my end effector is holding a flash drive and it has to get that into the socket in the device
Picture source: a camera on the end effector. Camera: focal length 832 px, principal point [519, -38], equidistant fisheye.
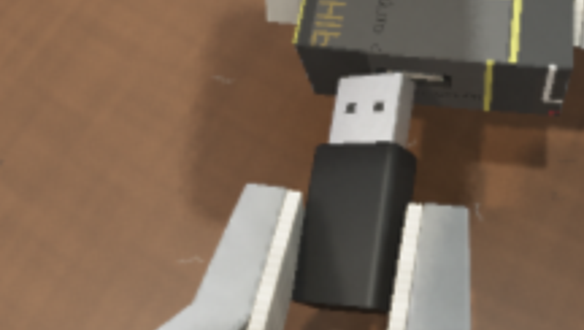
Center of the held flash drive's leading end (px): [377, 79]
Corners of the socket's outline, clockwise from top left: [374, 68], [451, 75], [451, 88], [377, 81]
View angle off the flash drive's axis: 68°
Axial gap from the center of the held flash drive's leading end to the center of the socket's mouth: 2.9 mm
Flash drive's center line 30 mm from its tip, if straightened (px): [352, 262]
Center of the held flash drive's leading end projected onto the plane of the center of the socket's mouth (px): [379, 63]
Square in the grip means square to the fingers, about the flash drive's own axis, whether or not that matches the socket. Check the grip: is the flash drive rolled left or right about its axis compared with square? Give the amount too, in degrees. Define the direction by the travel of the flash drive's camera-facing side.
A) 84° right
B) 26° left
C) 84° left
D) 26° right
B
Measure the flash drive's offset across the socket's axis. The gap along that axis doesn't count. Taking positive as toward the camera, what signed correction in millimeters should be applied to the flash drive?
-4.1 mm
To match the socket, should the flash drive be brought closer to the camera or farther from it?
Farther
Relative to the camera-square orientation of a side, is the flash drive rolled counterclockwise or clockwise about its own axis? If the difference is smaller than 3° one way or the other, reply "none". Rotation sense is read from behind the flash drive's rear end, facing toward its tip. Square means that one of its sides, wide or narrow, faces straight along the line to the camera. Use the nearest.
Counterclockwise
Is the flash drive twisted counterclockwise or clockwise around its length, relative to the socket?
Counterclockwise
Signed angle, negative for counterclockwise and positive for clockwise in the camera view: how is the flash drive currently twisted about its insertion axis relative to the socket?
-26°
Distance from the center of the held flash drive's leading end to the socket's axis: 7.2 mm
